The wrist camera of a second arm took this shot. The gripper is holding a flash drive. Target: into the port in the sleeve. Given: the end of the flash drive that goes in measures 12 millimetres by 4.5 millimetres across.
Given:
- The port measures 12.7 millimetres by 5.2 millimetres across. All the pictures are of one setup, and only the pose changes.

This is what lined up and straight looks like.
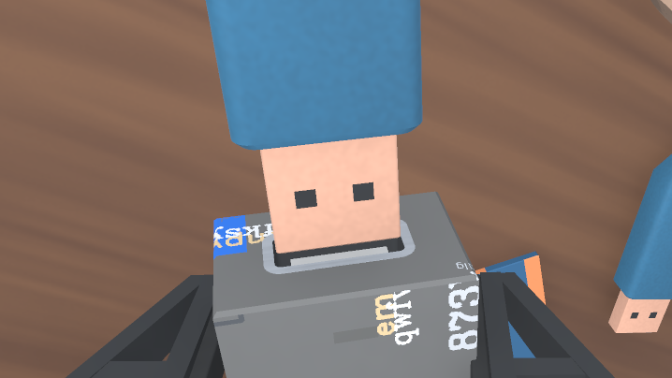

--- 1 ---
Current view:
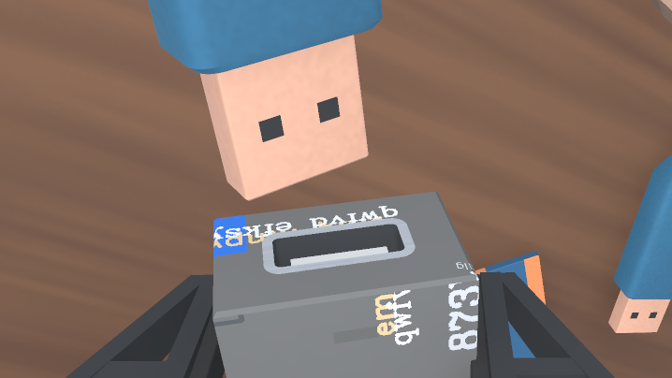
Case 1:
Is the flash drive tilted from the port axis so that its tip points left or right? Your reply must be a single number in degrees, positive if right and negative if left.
2.9
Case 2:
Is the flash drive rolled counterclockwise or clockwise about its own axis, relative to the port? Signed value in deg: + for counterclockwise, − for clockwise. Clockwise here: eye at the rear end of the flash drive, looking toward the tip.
22.3
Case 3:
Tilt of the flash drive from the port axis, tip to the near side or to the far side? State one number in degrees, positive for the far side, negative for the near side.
0.3
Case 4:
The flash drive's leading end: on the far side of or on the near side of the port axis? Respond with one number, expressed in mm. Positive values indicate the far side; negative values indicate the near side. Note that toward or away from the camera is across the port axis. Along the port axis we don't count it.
-2

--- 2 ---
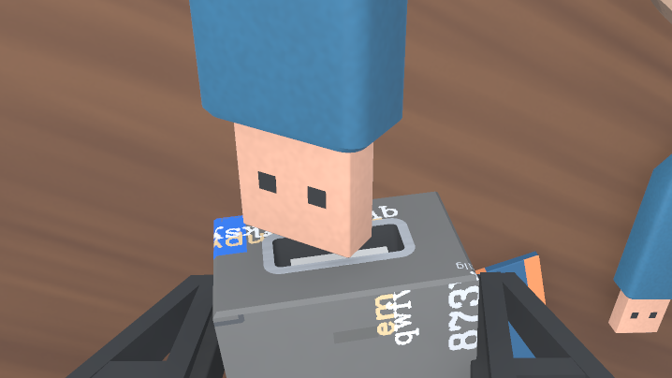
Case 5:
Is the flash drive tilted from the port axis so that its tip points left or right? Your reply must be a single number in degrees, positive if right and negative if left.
-4.2
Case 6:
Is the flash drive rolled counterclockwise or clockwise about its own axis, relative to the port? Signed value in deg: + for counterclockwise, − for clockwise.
-37.7
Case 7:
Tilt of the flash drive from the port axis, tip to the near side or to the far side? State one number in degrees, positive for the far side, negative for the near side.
0.7

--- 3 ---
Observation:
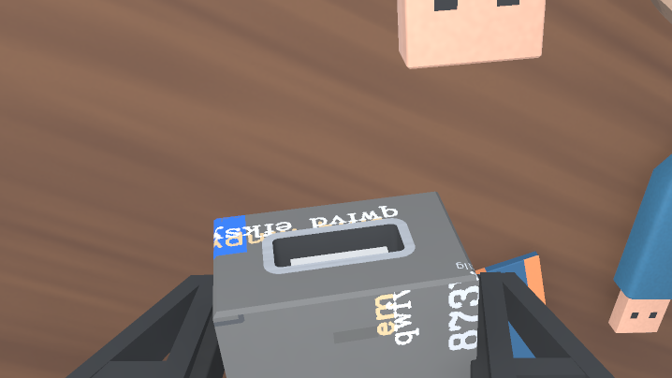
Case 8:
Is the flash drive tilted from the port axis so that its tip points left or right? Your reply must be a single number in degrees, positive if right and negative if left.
0.0
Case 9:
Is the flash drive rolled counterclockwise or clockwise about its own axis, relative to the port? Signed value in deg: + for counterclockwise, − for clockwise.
-1.2
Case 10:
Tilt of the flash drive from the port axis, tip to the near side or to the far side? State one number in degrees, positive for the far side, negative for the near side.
0.0
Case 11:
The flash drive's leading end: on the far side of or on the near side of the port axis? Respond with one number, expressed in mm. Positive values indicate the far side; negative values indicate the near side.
3
